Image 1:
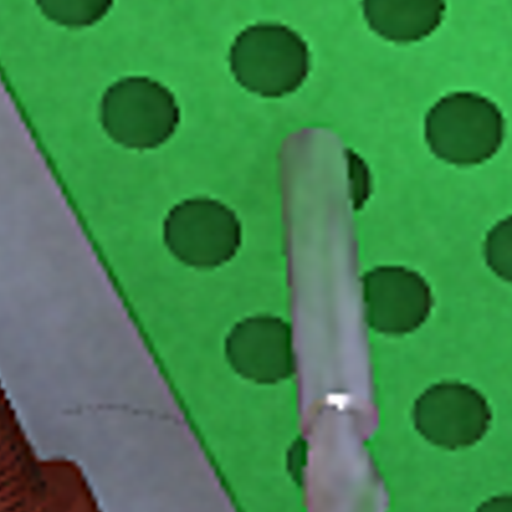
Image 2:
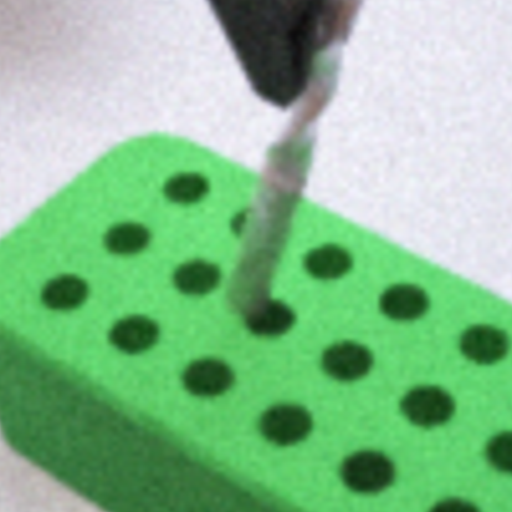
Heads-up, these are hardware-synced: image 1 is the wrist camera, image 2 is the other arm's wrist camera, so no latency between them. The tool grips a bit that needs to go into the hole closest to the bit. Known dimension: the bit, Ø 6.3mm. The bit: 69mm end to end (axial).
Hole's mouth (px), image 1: [331, 181]
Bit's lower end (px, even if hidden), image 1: [311, 149]
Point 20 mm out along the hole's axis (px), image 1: [319, 305]
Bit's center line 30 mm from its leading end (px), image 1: [338, 417]
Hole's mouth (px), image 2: [269, 318]
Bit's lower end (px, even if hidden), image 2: [245, 301]
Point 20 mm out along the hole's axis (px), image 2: [261, 217]
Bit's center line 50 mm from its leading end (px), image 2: [314, 72]
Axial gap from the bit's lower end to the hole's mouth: 0.8 mm
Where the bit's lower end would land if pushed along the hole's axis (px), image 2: [245, 305]
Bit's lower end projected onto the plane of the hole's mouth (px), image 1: [311, 144]
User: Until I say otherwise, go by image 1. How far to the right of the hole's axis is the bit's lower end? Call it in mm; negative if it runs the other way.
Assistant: -2.2
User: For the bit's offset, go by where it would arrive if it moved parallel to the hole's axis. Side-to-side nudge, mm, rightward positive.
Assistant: 2.2 mm
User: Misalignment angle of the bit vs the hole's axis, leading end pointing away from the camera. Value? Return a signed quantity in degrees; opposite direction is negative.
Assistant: -13
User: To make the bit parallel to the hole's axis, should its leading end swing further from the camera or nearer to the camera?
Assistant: Further
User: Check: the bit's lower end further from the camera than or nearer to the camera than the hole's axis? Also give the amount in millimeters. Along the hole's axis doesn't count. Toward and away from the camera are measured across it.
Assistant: Nearer, 3.5 mm
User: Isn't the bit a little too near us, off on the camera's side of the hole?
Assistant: Yes
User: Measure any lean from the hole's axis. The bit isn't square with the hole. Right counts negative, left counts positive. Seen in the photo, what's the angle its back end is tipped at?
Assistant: -9°
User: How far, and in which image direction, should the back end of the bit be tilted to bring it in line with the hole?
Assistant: 9° to the left
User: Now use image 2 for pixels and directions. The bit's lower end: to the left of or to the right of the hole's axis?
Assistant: Left
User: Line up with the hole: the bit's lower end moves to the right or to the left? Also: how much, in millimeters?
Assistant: Right, 3.1 mm
